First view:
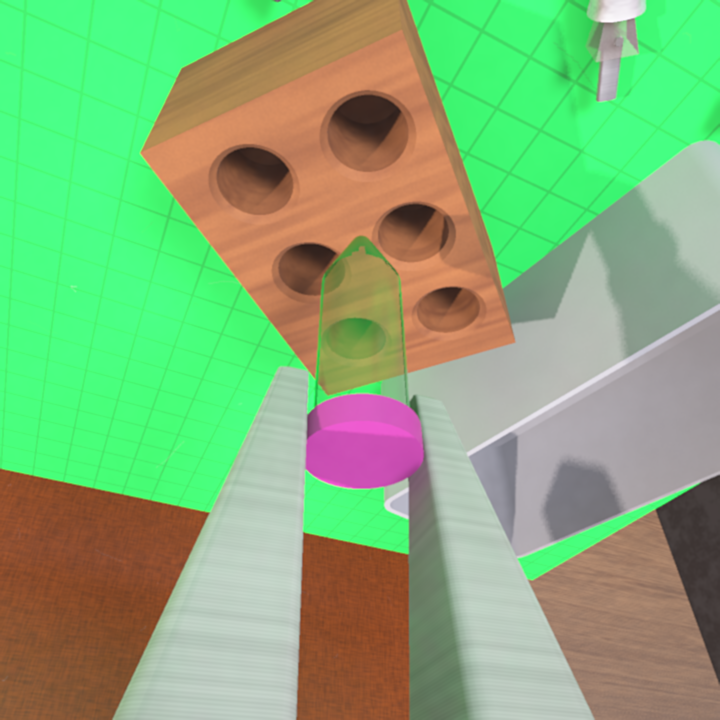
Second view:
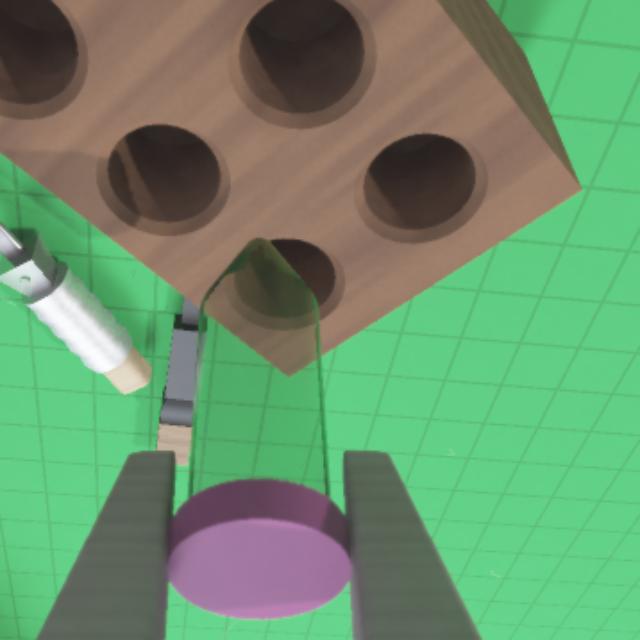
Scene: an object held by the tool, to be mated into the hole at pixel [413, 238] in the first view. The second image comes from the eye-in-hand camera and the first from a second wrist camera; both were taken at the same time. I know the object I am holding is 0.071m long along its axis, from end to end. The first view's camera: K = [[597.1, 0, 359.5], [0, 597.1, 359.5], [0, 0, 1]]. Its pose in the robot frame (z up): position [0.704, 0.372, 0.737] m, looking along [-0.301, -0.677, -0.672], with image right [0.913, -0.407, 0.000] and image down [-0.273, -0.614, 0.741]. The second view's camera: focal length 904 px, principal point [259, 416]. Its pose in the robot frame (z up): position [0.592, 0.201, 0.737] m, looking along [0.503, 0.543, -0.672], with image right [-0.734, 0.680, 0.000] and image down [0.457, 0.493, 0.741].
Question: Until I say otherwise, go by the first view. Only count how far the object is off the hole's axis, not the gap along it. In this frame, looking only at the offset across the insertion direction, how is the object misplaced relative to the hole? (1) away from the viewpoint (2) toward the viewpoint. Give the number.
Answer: 2
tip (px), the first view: [361, 243]
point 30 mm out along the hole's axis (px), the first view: [420, 303]
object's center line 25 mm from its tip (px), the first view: [361, 303]
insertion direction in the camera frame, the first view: [0.00, -0.74, 0.67]
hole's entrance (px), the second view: [163, 181]
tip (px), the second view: [259, 249]
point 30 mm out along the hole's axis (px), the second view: [151, 278]
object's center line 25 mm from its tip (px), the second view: [259, 340]
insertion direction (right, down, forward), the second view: [0.00, -0.74, 0.67]
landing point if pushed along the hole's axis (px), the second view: [259, 199]
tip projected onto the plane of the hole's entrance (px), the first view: [361, 210]
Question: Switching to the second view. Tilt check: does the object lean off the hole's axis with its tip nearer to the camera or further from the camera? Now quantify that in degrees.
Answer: 0.0°
